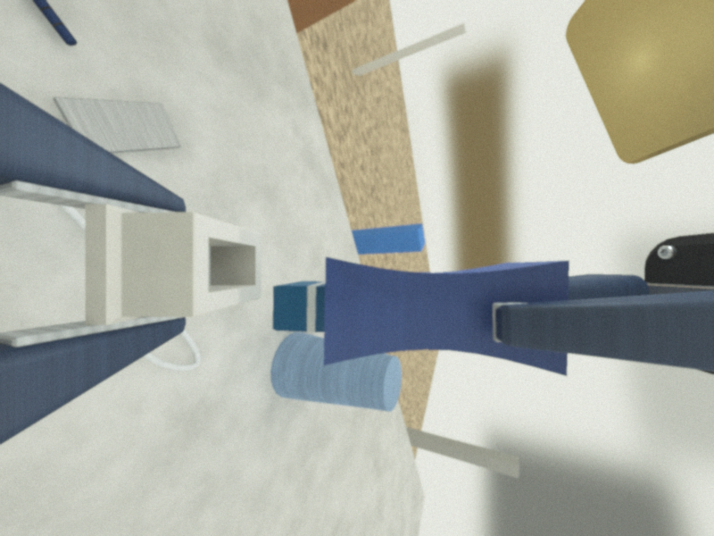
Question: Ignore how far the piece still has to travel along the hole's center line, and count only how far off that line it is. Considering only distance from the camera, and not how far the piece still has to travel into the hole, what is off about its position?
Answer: It is too far from the camera
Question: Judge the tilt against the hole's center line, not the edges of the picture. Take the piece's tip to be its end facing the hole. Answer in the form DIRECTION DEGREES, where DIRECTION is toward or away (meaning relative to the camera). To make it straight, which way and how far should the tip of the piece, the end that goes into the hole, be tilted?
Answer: toward 2
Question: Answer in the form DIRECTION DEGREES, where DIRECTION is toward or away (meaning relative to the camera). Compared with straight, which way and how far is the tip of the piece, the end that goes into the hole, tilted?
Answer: away 2
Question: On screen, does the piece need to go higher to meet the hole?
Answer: Yes
